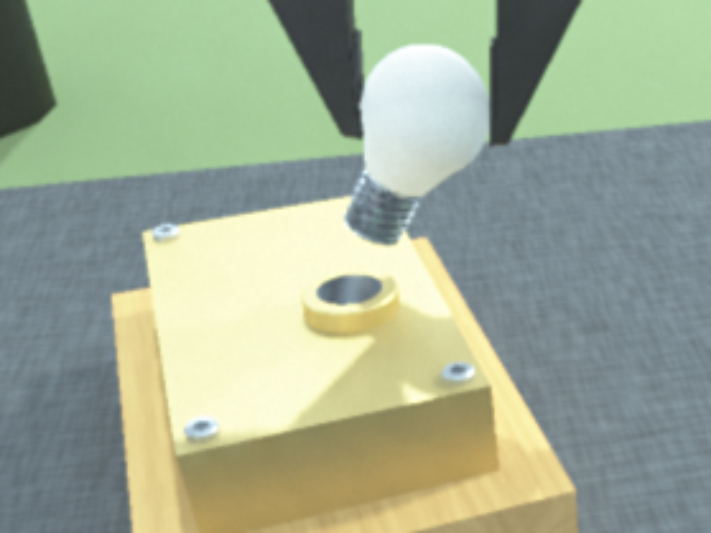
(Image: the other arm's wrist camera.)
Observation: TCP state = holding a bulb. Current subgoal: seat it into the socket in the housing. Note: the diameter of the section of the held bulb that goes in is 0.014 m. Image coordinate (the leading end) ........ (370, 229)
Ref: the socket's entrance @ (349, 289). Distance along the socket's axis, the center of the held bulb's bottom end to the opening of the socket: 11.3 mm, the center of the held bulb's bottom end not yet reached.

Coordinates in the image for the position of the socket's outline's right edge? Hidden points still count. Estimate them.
(382, 284)
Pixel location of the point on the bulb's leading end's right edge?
(398, 239)
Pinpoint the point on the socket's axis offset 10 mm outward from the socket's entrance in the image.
(342, 249)
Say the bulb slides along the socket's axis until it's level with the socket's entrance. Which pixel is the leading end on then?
(377, 275)
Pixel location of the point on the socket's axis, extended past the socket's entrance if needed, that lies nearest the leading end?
(341, 243)
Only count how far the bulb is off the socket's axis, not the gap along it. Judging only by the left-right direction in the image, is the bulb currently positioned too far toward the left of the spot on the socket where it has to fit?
No
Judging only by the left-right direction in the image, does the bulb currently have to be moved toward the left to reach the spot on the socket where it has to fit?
Yes
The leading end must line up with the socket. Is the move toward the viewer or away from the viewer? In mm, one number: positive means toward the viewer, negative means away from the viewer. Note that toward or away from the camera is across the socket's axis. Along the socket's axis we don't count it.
5.1
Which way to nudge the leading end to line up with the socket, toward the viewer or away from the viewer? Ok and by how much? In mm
toward, 5.1 mm
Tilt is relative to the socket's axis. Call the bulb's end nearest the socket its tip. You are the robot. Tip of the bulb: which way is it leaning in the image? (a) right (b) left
b
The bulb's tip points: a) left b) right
a
